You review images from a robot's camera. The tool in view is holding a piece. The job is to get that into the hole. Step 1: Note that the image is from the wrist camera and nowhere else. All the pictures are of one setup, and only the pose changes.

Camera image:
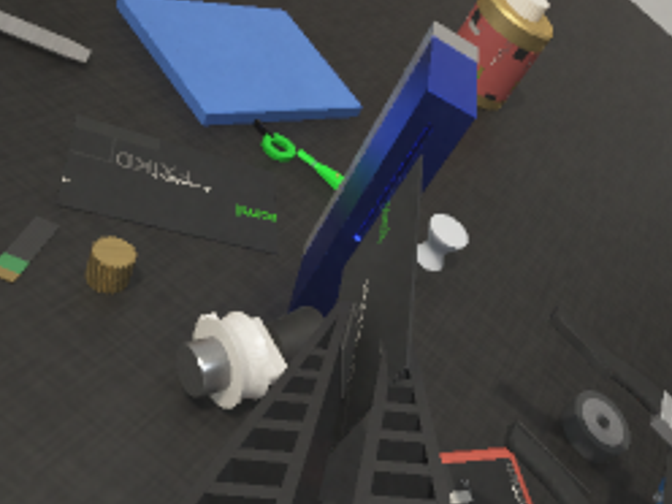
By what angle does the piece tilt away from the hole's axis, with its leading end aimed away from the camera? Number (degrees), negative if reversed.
2.7
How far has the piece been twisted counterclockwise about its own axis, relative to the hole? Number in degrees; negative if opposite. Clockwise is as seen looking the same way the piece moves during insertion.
-1.4
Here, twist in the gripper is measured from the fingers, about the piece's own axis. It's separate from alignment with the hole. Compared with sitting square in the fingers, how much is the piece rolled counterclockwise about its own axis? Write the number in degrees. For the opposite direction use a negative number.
-27.0
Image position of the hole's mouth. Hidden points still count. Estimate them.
[391, 186]
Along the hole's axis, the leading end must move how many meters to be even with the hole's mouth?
0.0106 m

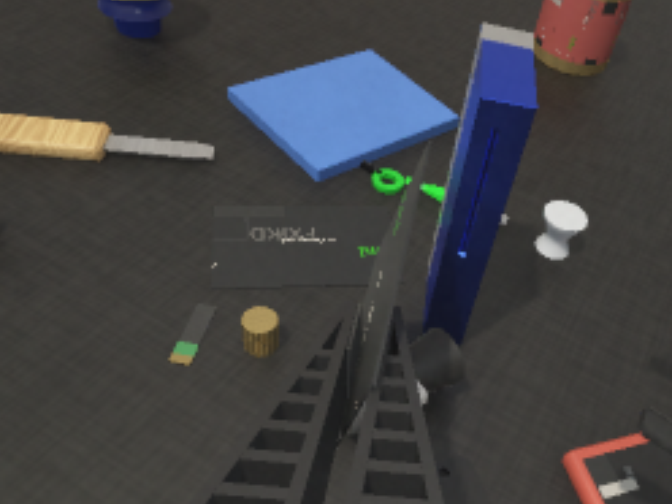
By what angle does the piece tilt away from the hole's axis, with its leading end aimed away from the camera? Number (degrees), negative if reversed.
-2.4
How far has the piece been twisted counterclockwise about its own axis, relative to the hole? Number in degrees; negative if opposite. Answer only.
-11.8
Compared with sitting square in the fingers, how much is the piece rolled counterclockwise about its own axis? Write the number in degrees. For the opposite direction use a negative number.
-16.7
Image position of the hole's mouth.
[477, 198]
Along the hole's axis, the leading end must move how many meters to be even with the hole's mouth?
0.0105 m

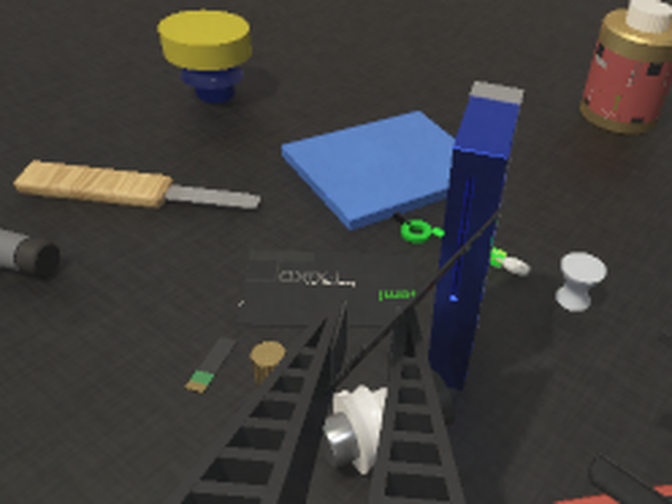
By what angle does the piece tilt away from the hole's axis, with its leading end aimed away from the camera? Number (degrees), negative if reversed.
6.8
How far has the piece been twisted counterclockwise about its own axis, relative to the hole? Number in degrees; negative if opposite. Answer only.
-26.7
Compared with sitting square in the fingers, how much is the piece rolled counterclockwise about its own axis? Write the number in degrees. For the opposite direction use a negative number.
-29.4
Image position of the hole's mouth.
[461, 243]
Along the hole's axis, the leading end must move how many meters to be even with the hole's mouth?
0.0110 m

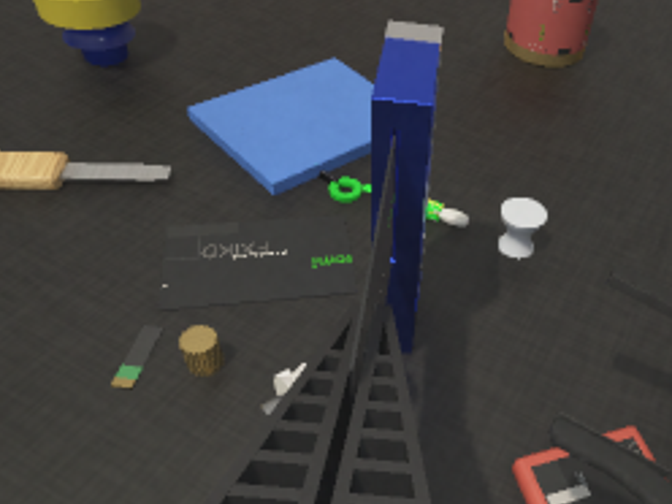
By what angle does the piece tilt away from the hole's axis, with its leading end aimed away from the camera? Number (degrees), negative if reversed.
0.0
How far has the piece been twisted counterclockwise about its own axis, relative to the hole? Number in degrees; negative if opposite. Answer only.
0.0
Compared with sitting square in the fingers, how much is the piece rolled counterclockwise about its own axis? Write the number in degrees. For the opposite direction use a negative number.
0.0
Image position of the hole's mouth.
[392, 202]
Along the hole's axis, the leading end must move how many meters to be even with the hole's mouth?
0.0019 m

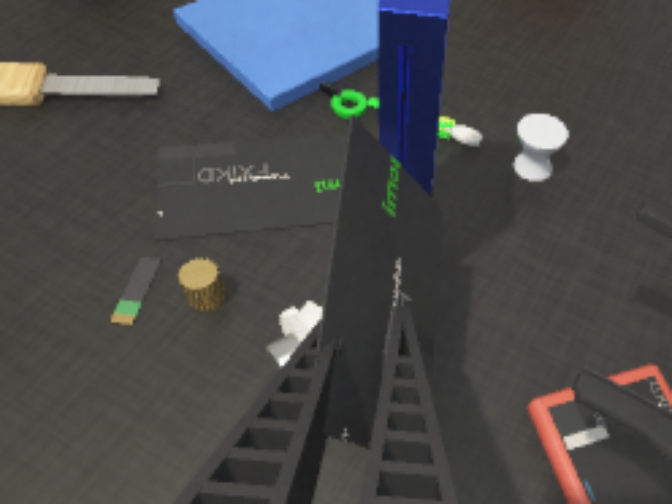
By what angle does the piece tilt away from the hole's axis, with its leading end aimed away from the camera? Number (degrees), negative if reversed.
-10.7
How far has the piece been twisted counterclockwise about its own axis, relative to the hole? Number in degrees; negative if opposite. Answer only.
31.1
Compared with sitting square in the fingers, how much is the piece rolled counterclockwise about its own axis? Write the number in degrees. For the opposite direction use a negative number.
30.9
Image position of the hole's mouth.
[402, 128]
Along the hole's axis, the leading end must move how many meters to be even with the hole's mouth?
0.0069 m

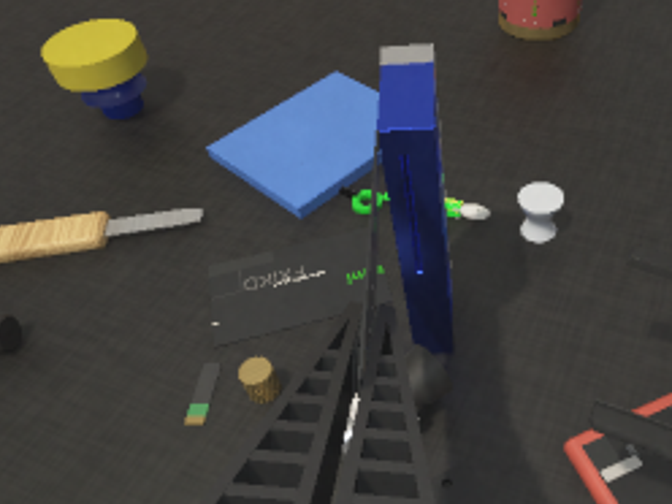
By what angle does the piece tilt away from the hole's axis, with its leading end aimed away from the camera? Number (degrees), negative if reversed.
0.0
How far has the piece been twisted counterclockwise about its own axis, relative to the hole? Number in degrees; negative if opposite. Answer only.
-8.5
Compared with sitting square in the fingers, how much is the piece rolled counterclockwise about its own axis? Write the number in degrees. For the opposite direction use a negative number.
-0.1
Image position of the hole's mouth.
[412, 220]
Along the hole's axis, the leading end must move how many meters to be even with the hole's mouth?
0.0050 m
